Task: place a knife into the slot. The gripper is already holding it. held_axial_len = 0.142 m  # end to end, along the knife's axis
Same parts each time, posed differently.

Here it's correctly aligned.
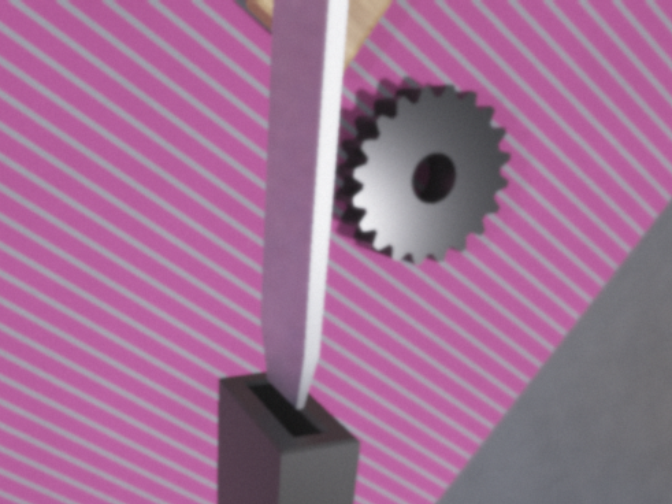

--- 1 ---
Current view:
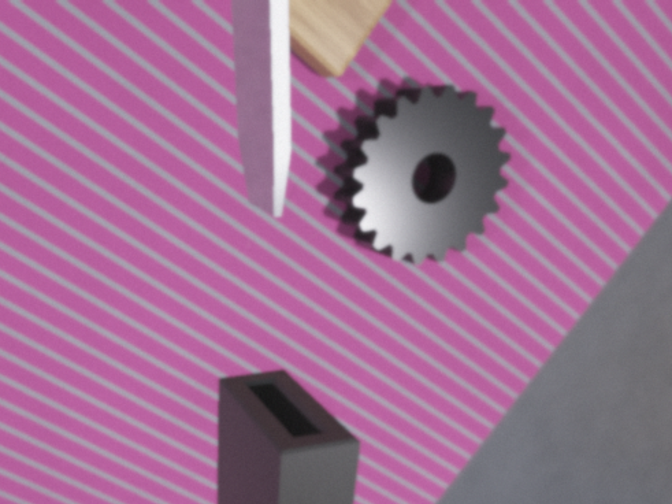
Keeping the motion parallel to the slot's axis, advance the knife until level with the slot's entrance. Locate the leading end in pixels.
(257, 378)
